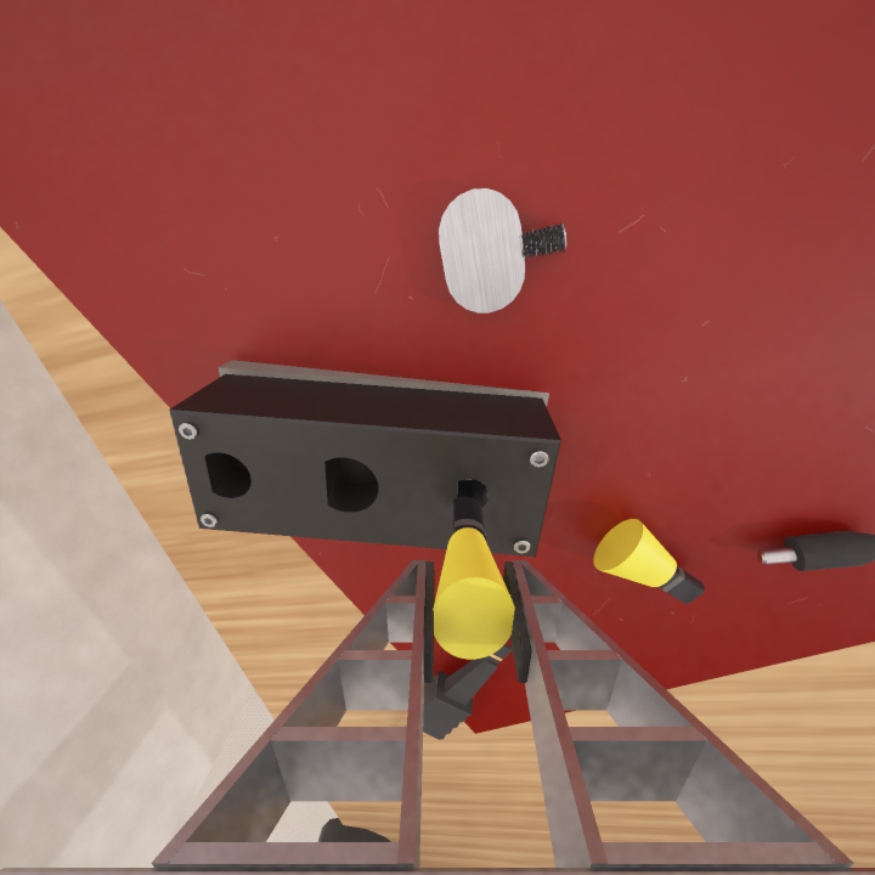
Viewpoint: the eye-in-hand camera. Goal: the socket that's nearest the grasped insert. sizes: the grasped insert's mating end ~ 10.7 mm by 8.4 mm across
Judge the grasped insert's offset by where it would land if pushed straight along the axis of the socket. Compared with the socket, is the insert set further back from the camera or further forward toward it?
Further back
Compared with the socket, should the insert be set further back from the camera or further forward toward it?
Further forward
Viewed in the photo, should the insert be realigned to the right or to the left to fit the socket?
Right
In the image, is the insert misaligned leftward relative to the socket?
Yes
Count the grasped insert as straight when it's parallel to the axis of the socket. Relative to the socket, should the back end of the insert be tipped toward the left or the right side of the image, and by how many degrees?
Toward the left side, 3 degrees
